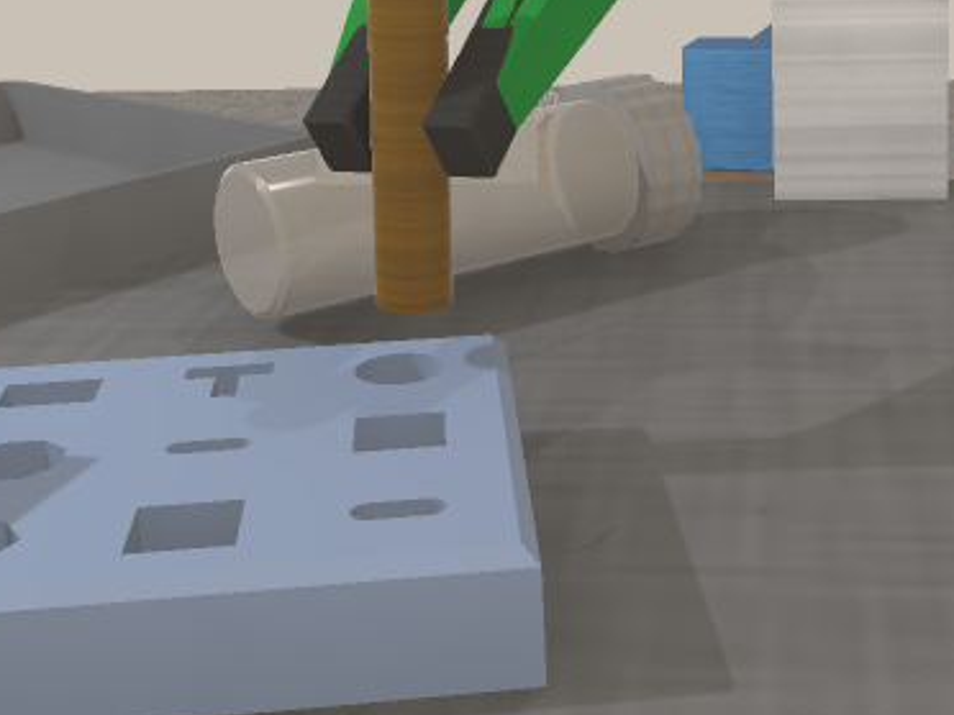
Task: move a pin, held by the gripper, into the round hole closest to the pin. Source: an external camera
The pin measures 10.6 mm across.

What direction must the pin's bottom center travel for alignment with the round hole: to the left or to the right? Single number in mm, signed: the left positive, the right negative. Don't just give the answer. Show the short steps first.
Bottom at [413, 301], round hole at [400, 368]
Gap along the axis ≈ 8.4 mm
Pushed straight in, it lands at [417, 358]
Its miss has a component of 17.5 px to the right
Scale that way ≈ 7.28 px/mm
Offset = 17.5 / 7.28 = 2.4 mm
=> +2.4

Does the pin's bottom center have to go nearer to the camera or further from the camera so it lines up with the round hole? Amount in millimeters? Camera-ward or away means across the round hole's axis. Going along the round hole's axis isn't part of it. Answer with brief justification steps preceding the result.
Bottom at [413, 301], round hole at [400, 368]
Gap along the axis ≈ 8.4 mm
Pushed straight in, it lands at [417, 358]
Its miss has a component of 8.5 px further from the camera
Scale that way ≈ 2.44 px/mm
Offset = 8.5 / 2.44 = 3.5 mm
=> 3.5 mm nearer

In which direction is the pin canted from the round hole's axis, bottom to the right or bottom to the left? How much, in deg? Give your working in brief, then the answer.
Bottom at [413, 301]
30 mm back along its center line: [409, 89]
If it were straight, that would be at [401, 89]
The difference has a component of 7.8 px to the right
At about 7.46 px/mm, that's 7.8 / 7.46 = 1.0 mm
Its top leans asin(1.0 / 30) = 2° that way, so its bottom points to the left
=> 2 degrees left

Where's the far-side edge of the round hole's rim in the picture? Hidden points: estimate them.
[399, 353]

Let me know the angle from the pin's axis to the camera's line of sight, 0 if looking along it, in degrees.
72

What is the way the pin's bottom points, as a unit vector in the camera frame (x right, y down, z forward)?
[0.00, 0.98, 0.21]

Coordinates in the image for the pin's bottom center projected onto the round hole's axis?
[396, 310]
